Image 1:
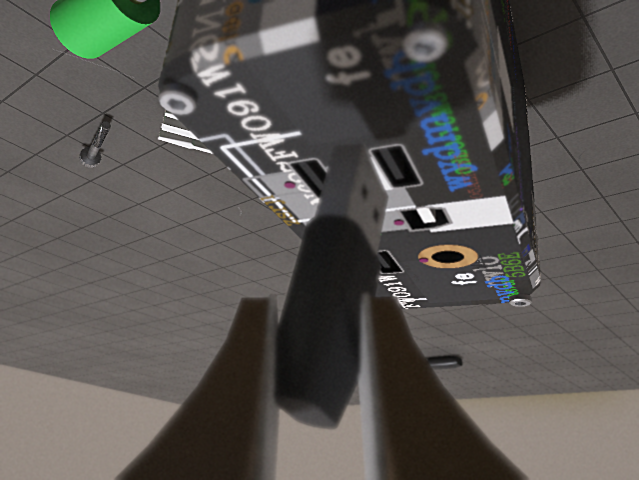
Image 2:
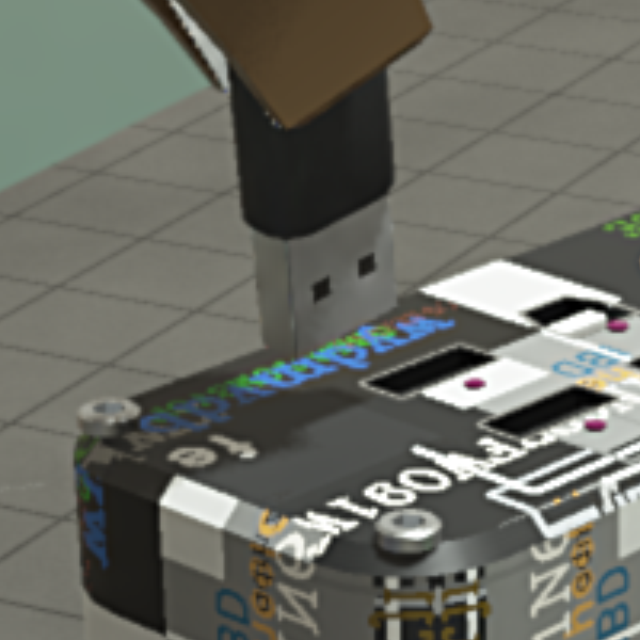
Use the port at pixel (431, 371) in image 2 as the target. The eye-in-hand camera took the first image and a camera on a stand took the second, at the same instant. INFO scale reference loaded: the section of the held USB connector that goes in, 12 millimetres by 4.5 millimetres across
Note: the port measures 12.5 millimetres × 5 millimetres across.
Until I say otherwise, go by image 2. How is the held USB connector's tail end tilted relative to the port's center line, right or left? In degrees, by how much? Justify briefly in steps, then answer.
Tip at (330, 326)
10 mm back along its center line: (321, 224)
If it were straight, that would be at (326, 215)
The difference has a component of 5.1 px left
At about 12.01 px/mm, that's 5.1 / 12.01 = 0.4 mm
Its tail end leans asin(0.4 / 10) = 2° that way, so its tip points right
Answer: 2 deg left
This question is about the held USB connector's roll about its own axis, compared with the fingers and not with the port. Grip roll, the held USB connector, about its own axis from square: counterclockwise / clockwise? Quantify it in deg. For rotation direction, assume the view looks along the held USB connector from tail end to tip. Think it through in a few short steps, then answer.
Across its tip, its midline runs from (279, 354) to (381, 298)
Square in the fingers, that would run from (264, 344) to (395, 309)
So it's rolled about 21° counterclockwise
Answer: 21 deg counterclockwise
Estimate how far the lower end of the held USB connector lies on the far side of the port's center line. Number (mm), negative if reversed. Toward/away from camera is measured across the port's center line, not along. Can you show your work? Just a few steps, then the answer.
Image 2: tip at (330, 326), port at (431, 371)
Image 1: tip at (362, 171), port at (396, 167)
Let g be the gap along the axis, d the offset away from image 2's camera, and s the offset to the right in image 2
s ≈ -8.6 mm
In image 2 it looks 4.0 mm out along the axis: 0.93 g + 0.37 d + 0.01 s = 4.0
In image 1 it looks -4.8 mm across the axis (right is positive): 0.89 d - 0.45 s = -4.8
Solving: g = 8.3 mm, d = -9.7 mm
Answer: -9.7
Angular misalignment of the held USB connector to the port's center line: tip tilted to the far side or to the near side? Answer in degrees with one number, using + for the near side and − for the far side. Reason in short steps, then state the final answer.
If it were straight, the held USB connector would be seen about 69° from end-on
It's seen about 59° from end-on
Its tail end leans 69 - 59 = 10° to the near side, so its tip points to the far side
Answer: -10
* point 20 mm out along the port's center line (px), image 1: (393, 282)
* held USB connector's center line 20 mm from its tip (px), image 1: (332, 297)
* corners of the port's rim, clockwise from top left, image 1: (370, 149), (400, 144), (421, 183), (393, 187)
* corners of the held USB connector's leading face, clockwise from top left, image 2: (260, 345), (362, 290), (399, 307), (297, 363)
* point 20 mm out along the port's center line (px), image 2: (426, 157)
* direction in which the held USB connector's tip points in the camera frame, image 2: [0.00, 0.83, 0.56]
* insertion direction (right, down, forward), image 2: [-0.02, 0.92, 0.40]
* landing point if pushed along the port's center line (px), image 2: (333, 415)
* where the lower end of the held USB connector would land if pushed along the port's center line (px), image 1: (365, 123)
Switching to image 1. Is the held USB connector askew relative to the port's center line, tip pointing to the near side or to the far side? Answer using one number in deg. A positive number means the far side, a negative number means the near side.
7
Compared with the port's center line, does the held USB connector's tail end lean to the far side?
no
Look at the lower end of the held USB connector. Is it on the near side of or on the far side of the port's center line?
near side
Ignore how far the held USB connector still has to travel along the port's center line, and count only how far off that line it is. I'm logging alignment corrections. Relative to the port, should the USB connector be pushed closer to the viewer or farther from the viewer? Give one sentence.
It should be pushed farther from the viewer.
